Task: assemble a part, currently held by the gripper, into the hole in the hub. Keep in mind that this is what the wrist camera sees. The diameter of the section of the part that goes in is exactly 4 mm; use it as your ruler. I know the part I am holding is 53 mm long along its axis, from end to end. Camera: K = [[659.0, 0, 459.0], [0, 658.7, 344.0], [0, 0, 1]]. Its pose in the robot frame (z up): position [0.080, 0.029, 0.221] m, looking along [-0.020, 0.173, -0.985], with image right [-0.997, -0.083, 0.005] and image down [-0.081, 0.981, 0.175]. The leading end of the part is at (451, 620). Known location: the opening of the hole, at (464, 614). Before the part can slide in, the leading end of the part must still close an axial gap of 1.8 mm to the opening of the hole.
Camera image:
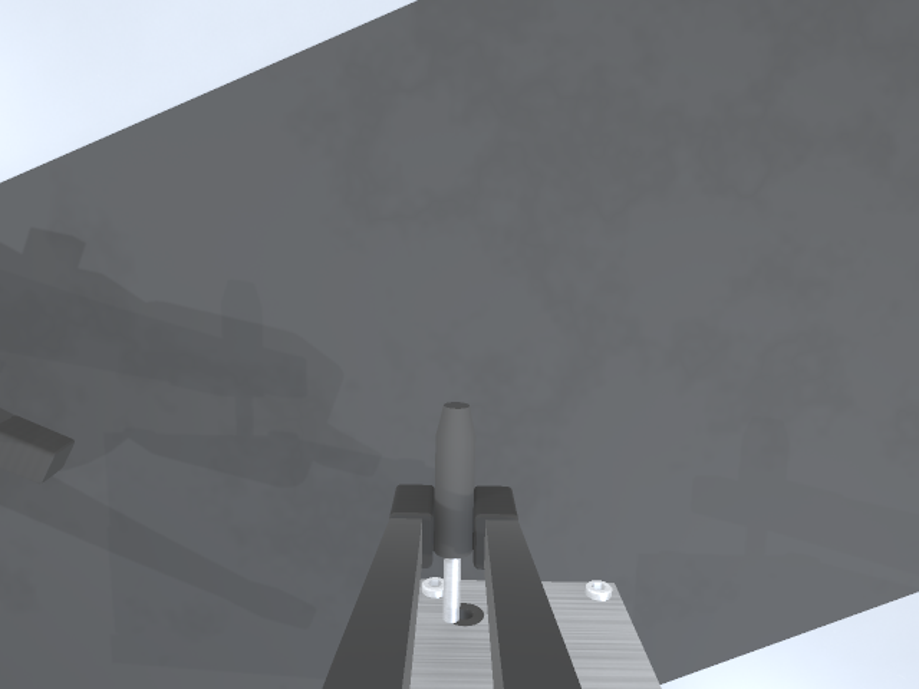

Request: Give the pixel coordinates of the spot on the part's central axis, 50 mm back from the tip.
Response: (456, 416)

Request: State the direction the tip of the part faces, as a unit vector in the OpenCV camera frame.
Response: [-0.03, 0.99, 0.17]

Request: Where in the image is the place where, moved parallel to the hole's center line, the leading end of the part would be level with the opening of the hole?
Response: (450, 627)

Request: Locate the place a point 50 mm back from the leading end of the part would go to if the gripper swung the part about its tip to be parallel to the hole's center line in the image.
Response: (455, 417)

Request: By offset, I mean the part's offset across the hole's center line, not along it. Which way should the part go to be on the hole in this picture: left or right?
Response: right

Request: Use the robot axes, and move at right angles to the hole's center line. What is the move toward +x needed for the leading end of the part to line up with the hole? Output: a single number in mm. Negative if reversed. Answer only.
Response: -3.3

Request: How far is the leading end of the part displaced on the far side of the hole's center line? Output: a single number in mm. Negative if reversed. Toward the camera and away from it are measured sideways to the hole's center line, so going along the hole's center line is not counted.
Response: -5.4

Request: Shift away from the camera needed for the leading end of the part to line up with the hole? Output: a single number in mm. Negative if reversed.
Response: 5.4

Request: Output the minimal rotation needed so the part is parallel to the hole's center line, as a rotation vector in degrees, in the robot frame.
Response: [0, 0, 0]
